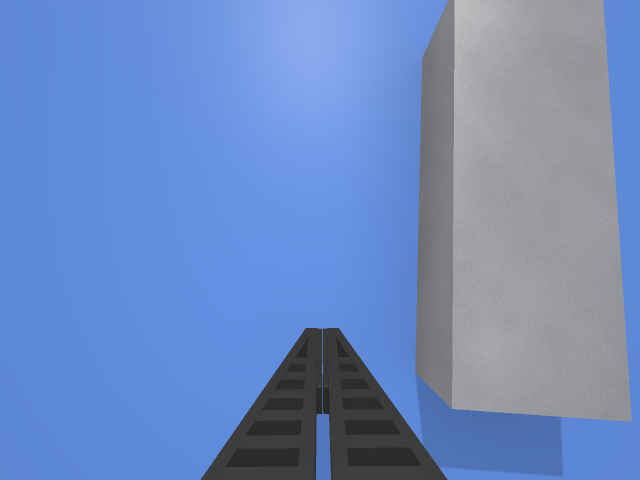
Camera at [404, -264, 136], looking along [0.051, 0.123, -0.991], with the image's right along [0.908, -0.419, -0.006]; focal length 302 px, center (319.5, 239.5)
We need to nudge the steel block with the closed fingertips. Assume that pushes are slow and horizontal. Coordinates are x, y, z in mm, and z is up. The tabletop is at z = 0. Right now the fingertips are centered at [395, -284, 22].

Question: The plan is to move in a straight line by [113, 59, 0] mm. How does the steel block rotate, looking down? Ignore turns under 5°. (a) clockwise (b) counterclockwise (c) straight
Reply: a

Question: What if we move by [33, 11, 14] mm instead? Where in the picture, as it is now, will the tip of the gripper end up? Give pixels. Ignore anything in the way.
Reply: [400, 274]
